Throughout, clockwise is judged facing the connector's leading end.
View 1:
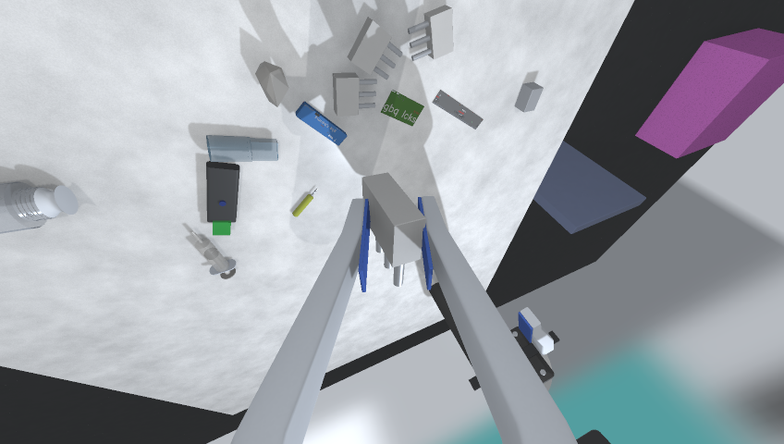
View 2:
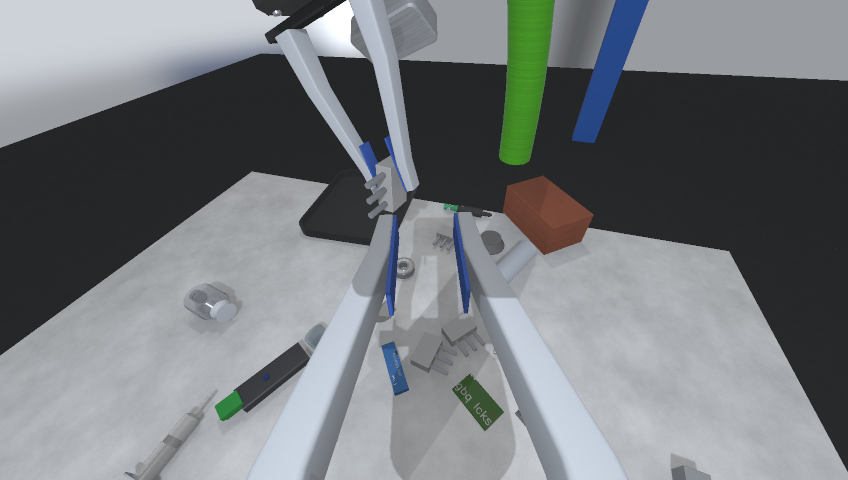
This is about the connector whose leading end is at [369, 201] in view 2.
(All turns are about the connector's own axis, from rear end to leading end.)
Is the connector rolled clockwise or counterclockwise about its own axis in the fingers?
Clockwise
